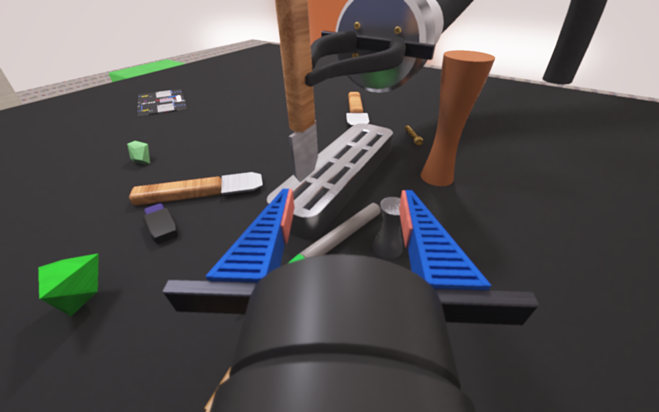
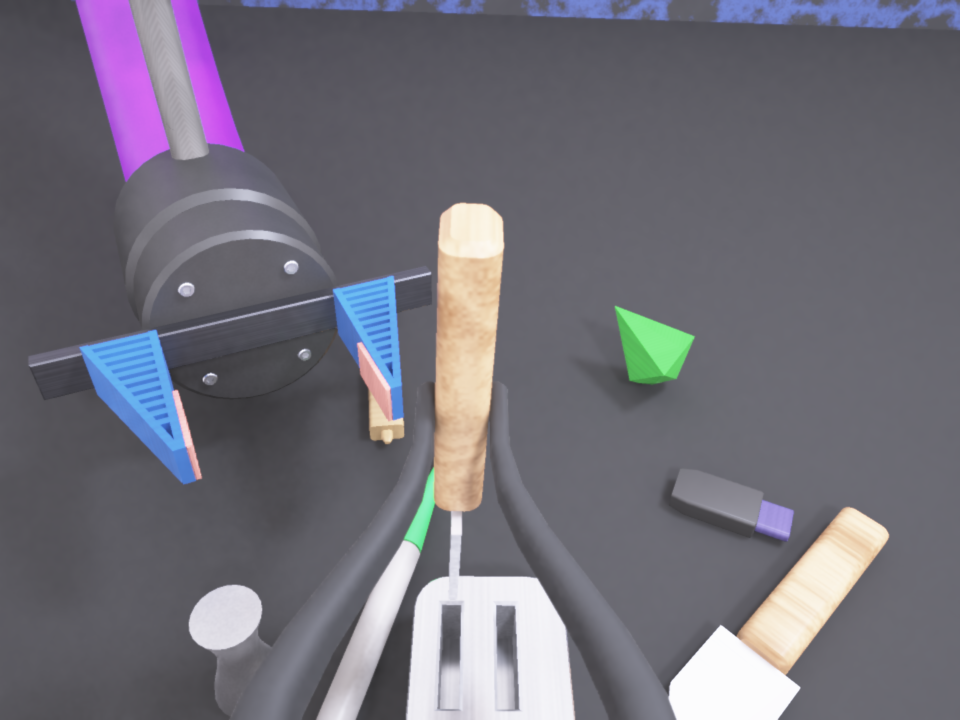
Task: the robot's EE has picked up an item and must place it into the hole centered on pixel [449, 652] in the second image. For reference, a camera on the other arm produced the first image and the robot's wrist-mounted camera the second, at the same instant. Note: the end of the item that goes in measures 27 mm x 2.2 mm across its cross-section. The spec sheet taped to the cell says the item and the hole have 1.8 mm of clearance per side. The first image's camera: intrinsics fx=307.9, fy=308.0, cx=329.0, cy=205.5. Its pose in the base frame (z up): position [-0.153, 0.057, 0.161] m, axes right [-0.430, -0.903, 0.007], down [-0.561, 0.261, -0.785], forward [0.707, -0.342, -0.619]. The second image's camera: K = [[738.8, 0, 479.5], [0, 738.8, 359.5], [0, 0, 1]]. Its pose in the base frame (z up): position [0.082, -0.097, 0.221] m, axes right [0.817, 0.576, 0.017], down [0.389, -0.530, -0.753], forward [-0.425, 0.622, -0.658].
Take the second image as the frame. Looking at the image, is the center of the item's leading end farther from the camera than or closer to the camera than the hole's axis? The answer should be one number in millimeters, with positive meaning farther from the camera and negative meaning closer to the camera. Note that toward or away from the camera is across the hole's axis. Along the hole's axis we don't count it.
10.4

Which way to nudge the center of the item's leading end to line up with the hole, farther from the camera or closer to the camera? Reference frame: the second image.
closer

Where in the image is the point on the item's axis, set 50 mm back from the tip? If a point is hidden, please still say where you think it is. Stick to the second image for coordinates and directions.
[460, 444]

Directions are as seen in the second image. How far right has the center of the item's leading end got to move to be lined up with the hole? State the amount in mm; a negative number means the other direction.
-1.3

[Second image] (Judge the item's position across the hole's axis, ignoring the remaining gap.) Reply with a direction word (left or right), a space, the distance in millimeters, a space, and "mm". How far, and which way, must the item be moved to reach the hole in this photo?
left 1.3 mm

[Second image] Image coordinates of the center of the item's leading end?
[453, 570]

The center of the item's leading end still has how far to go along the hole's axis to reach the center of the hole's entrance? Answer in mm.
24.5 mm

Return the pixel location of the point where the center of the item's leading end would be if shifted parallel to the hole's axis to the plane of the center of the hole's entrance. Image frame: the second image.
[453, 618]

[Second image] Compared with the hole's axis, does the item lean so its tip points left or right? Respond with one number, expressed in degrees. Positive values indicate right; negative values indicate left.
-2

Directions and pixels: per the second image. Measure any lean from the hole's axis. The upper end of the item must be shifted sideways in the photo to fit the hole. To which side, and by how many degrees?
Left, 2°

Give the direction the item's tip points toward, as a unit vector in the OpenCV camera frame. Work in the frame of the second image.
[-0.05, 0.76, 0.65]

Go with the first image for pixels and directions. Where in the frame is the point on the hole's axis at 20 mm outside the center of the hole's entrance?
[316, 174]

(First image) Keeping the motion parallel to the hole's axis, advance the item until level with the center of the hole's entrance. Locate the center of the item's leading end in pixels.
[308, 204]

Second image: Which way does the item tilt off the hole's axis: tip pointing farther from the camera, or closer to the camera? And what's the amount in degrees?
closer, 1°

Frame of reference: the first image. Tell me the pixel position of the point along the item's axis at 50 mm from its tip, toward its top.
[300, 103]

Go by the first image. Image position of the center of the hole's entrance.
[316, 197]

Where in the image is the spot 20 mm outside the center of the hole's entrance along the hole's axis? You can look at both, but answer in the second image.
[449, 615]

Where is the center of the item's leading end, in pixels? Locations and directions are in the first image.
[307, 175]

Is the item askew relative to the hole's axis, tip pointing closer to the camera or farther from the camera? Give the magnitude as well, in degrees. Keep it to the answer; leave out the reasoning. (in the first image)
closer, 1°
